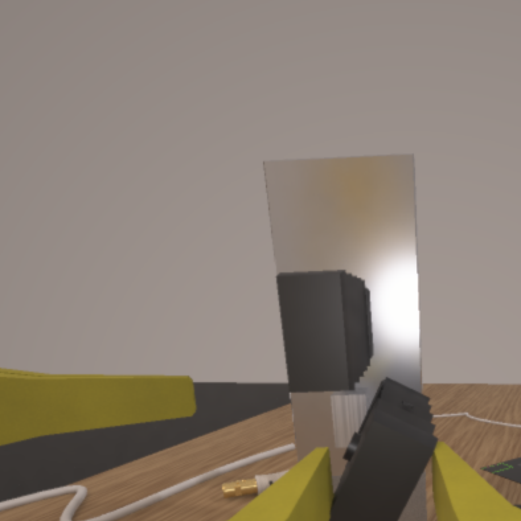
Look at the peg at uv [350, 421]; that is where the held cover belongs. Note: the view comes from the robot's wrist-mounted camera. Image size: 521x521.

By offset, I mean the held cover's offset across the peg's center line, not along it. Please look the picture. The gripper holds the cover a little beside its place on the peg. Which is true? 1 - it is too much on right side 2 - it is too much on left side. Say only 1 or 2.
1

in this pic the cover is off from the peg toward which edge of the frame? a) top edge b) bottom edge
a

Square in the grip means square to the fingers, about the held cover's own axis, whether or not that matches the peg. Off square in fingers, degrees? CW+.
+28°

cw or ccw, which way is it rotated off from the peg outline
cw

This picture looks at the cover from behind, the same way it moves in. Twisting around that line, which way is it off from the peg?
Clockwise.

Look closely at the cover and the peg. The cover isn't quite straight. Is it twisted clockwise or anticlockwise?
clockwise
